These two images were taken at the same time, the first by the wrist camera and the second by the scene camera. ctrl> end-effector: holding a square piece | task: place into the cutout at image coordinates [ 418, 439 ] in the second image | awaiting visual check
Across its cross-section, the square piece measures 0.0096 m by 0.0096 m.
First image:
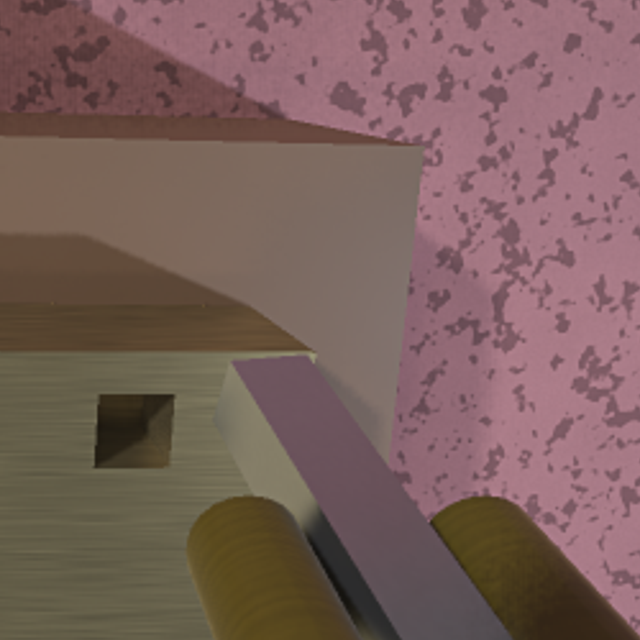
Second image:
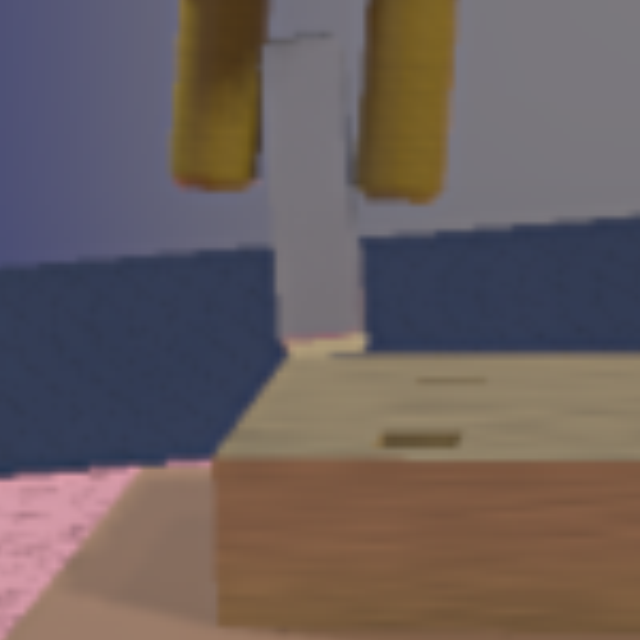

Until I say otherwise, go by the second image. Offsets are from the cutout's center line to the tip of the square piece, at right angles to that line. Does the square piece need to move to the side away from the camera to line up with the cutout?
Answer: Yes
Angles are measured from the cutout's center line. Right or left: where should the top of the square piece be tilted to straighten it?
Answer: right
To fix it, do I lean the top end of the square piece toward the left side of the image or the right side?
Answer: Right side
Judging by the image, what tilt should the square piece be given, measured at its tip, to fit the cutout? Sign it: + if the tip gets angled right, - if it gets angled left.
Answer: -3°
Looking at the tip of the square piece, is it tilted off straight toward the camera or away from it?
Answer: Toward
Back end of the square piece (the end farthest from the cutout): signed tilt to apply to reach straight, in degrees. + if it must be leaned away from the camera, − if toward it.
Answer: -24°
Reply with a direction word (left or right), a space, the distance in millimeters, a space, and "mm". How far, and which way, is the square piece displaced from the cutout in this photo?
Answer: left 11 mm
